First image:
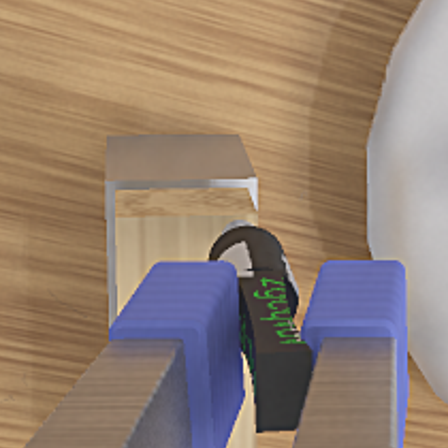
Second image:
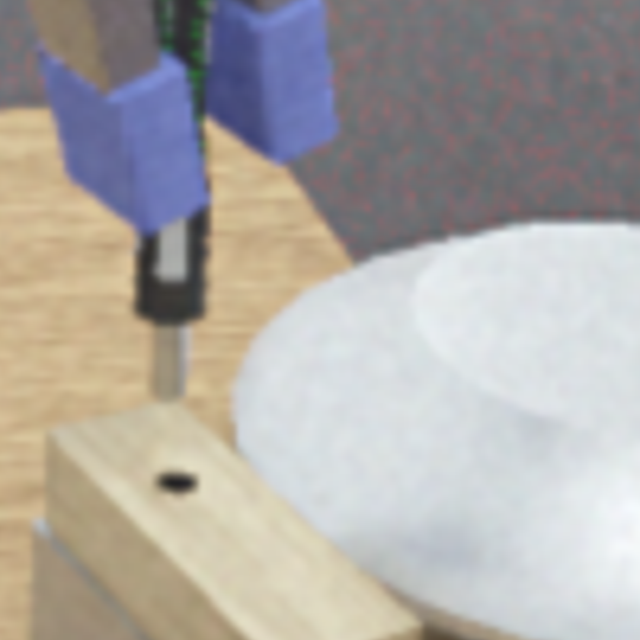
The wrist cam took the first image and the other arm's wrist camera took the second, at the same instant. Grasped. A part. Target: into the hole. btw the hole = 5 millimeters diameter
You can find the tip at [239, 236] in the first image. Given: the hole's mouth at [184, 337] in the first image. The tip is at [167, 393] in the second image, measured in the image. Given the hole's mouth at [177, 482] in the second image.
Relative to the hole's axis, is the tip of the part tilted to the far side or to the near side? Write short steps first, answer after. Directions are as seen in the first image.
Tip at [239, 236]
30 mm back along its center line: [263, 319]
If it were straight, that would be at [267, 326]
The difference has a component of 8.2 px to the near side
At about 9.41 px/mm, that's 8.2 / 9.41 = 0.9 mm
Its rear end leans asin(0.9 / 30) = 2° that way, so its tip points to the far side
Final answer: Far side

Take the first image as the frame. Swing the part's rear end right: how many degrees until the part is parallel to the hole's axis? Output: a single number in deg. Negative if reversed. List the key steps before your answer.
Tip at [239, 236]
30 mm back along its center line: [263, 319]
If it were straight, that would be at [267, 326]
The difference has a component of 2.4 px left
At about 10.33 px/mm, that's 2.4 / 10.33 = 0.2 mm
Its rear end leans asin(0.2 / 30) = 0° that way
Final answer: 0

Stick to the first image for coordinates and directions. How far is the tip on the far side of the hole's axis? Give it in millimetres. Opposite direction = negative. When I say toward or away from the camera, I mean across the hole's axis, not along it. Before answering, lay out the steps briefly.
The first image: tip at [239, 236], hole at [184, 337]
The second image: tip at [167, 393], hole at [177, 482]
Let g be the gap along the axis, d the offset away from the first image's camera, and s the offset to the right in the first image
s ≈ 8.9 mm
In the first image it looks -11.0 mm out along the axis: 0.37 g + 0.92 d - 0.07 s = -11.0
In the second image it looks 10.0 mm out along the axis: 0.85 g - 0.39 d + 0.36 s = 10.0
Solving: g = 2.4 mm, d = -12.2 mm
Final answer: -12.2

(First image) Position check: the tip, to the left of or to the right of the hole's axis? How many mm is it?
Right, 8.9 mm

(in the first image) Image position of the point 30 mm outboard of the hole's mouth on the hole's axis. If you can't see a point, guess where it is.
[198, 446]

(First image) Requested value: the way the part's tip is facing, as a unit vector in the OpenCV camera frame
[-0.27, -0.25, 0.93]

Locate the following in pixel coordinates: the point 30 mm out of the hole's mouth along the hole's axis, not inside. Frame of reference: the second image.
[193, 226]

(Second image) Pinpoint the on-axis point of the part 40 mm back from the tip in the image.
[177, 43]

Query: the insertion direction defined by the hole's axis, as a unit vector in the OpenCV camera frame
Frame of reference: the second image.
[-0.07, 0.77, 0.64]

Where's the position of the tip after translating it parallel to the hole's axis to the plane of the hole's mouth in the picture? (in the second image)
[166, 411]

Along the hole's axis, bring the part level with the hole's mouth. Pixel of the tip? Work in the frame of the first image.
[237, 230]

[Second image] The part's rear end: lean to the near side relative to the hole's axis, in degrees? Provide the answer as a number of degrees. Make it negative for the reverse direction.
-1

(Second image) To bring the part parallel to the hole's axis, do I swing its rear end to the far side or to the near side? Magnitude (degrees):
Near side, 1°
